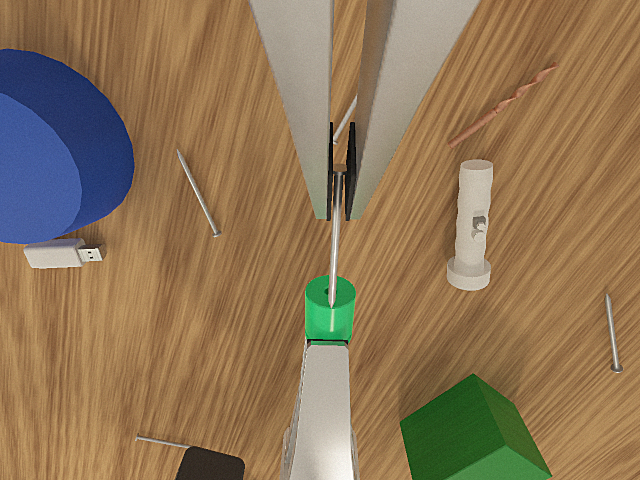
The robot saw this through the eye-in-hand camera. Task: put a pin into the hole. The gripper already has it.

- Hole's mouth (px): [330, 290]
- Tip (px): [331, 307]
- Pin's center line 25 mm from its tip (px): [334, 248]
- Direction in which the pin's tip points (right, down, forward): [-0.03, 0.83, 0.55]
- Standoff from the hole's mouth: 1.1 mm
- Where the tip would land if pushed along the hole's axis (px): [331, 310]
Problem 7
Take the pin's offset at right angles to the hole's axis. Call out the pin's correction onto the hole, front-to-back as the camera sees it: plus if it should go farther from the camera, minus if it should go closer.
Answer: +10.6 mm
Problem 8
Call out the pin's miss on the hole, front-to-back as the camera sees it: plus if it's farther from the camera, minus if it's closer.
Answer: -10.6 mm
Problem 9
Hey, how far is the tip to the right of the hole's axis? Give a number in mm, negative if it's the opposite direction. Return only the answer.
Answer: 0.6
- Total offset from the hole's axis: 10.6 mm
